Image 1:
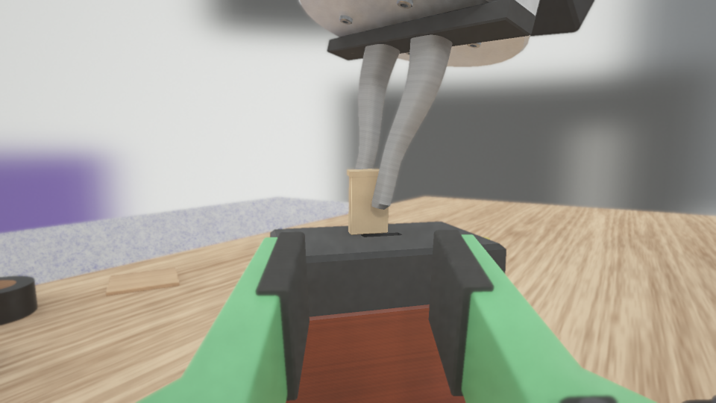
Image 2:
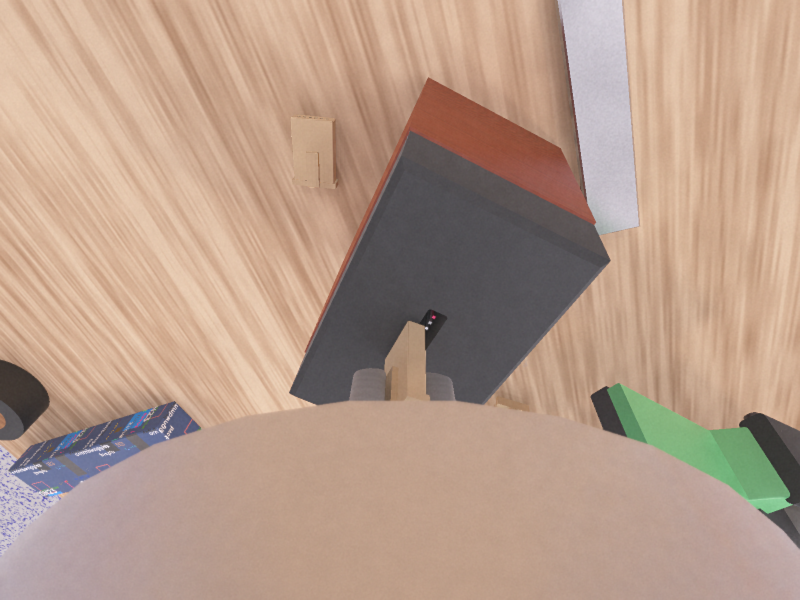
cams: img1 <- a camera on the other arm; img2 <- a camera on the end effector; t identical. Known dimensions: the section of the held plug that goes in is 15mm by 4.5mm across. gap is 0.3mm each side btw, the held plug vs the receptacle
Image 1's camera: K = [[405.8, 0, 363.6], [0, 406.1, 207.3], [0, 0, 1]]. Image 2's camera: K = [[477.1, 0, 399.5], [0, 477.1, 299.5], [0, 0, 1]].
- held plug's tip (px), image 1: [368, 232]
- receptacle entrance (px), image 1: [381, 234]
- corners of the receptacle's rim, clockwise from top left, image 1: [360, 234], [398, 232], [403, 235], [363, 237]
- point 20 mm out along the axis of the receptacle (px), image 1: [381, 182]
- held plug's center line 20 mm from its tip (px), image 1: [369, 181]
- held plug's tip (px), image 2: [404, 343]
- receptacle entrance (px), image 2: [424, 334]
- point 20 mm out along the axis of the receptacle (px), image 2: [416, 394]
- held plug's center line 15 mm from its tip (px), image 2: [403, 388]
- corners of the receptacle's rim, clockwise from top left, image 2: [429, 308], [448, 317], [419, 359], [401, 351]
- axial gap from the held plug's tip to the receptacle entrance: 0.6 mm
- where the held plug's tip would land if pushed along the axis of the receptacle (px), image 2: [404, 341]
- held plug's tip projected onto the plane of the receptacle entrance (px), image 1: [367, 233]
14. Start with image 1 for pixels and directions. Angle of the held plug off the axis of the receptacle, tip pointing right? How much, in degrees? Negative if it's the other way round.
-2
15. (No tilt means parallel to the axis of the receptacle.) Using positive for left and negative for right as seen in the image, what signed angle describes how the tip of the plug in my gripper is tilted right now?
2°
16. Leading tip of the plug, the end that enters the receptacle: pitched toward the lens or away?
Away
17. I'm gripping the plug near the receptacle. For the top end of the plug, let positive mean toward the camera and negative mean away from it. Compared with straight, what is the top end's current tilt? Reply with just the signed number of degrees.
6
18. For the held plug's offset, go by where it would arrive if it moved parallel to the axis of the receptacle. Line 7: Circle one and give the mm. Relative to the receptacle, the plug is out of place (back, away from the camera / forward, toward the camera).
Back, away from the camera, 1.8 mm
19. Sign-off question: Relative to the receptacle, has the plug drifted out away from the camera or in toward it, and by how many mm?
Out away from the camera, 1.8 mm
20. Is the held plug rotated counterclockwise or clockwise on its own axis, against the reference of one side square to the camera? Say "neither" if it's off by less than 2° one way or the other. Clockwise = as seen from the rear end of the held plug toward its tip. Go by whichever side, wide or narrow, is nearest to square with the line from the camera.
counterclockwise
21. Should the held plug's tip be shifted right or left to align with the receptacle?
right
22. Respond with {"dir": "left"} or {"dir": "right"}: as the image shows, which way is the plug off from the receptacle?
{"dir": "left"}
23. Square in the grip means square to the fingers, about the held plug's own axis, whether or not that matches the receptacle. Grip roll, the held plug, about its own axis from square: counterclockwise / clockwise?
clockwise
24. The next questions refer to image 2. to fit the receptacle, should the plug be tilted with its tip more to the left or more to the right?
right
